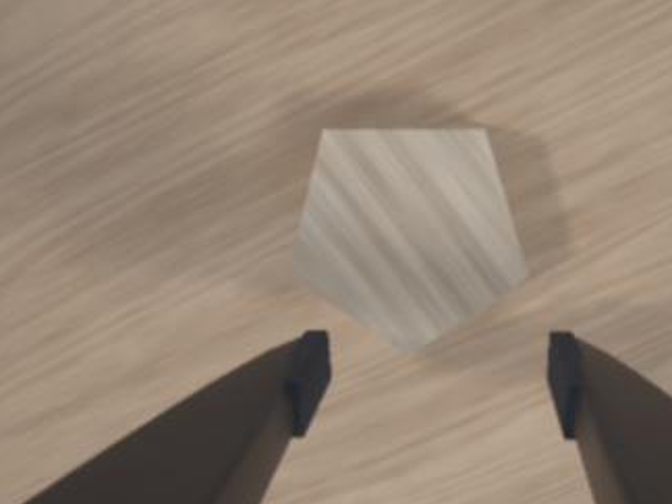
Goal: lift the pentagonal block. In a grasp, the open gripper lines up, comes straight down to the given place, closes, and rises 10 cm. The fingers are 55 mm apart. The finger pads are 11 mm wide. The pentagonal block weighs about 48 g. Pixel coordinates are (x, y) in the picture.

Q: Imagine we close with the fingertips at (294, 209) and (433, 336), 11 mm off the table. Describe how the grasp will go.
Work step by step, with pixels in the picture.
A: Way in: clear.
The fingers overlap it by 23 mm from their tips.
Width at the pads: 43 mm
Once gripped, the pads press on it about 20° from head-on.
Weight: about 48 g
Center of mass: (412, 222), 23 mm horizontally from the middle of where it's gripped
The pads can hold that.
Answer: It's held firmly, and lifts cleanly.
